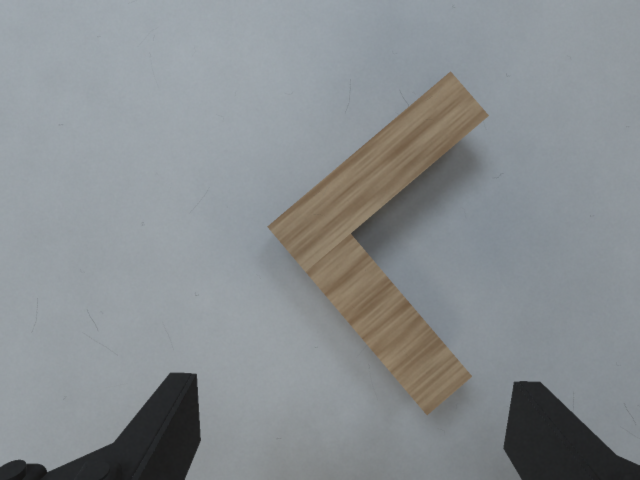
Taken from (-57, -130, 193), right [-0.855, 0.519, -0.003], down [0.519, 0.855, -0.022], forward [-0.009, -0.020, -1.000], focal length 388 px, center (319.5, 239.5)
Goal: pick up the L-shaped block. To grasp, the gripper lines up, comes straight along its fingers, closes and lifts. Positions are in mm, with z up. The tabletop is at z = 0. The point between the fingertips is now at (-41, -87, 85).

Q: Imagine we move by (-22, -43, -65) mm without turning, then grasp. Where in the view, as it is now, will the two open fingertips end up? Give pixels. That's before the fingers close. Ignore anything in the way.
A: (238, 238) and (429, 243)

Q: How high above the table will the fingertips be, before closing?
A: 20 mm

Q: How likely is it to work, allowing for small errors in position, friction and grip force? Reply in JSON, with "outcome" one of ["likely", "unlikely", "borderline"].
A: {"outcome": "likely"}
